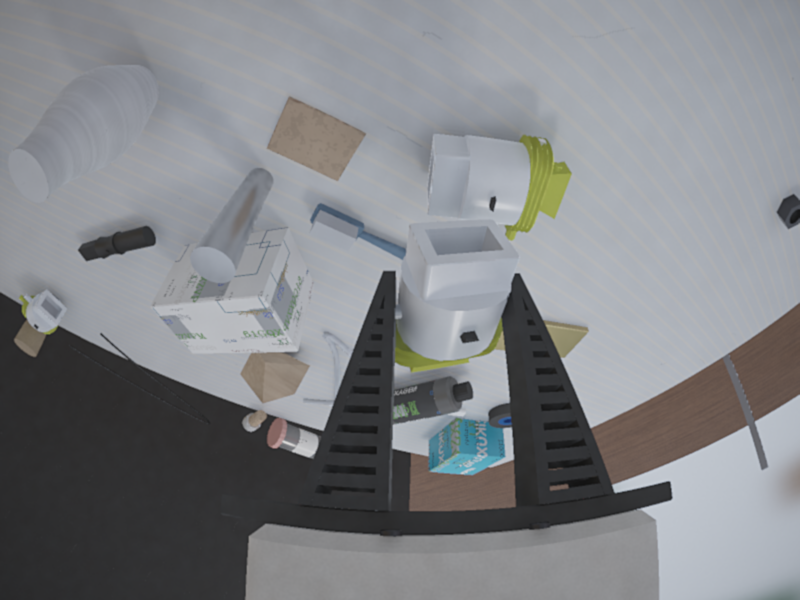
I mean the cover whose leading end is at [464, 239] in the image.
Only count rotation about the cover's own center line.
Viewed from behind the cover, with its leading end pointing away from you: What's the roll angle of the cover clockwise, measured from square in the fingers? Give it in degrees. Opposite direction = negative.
14.5

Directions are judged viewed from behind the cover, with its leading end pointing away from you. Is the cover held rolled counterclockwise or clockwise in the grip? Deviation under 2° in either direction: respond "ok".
Clockwise
